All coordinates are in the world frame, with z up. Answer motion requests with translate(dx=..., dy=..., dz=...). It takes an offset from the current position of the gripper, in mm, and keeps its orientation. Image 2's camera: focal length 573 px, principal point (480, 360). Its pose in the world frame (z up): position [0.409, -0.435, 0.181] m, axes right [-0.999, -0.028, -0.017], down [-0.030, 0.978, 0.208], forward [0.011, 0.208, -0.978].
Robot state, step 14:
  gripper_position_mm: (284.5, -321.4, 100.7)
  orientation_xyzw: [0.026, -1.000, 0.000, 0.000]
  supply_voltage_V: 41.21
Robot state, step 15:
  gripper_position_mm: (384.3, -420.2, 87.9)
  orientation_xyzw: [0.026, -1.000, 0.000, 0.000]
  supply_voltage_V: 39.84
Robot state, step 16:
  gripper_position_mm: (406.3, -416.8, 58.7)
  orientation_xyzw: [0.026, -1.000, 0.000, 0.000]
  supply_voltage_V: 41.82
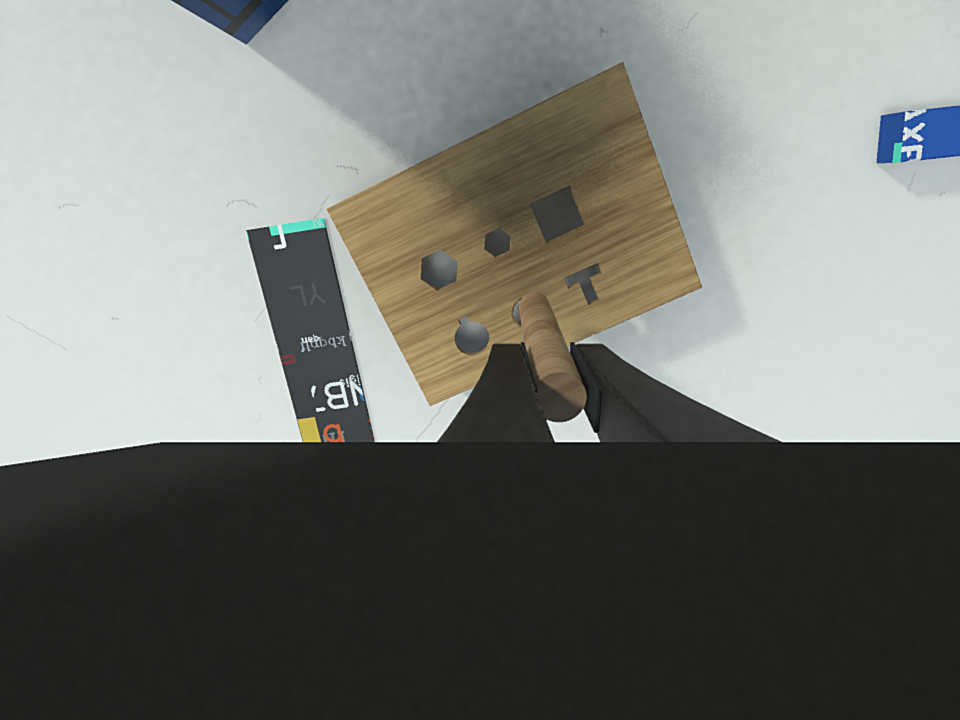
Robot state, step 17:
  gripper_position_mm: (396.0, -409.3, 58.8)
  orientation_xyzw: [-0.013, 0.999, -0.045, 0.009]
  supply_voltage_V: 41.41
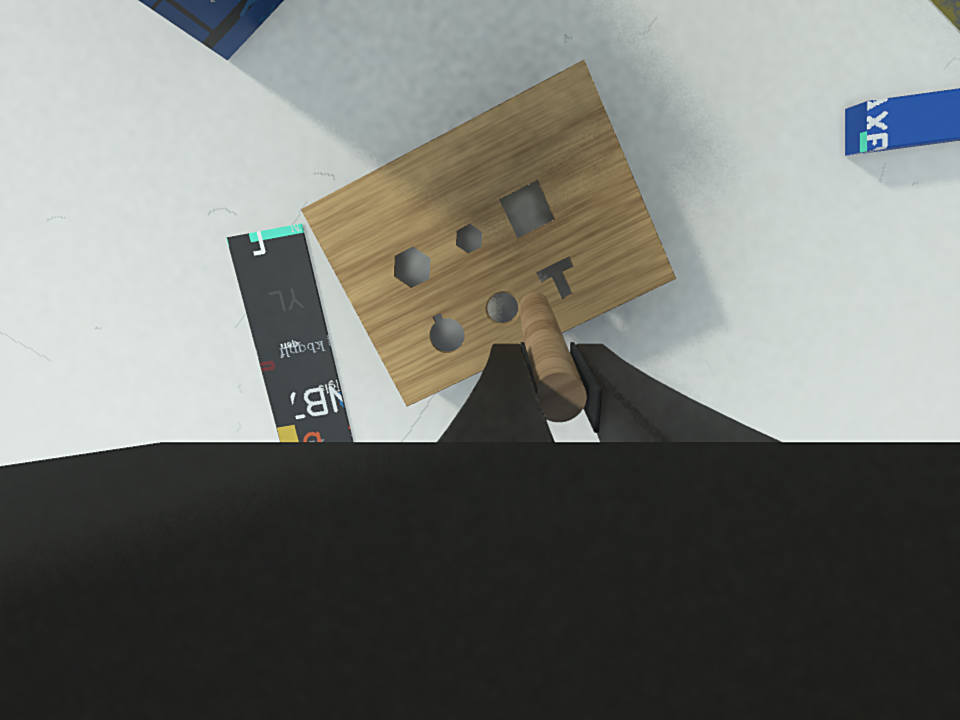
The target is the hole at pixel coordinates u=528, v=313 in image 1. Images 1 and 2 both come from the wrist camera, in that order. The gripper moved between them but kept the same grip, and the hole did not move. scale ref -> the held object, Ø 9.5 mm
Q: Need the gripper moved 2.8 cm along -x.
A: translate(dx=-28.0, dy=0.0, dz=0.0)
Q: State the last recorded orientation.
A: [-0.013, 0.999, -0.045, 0.009]
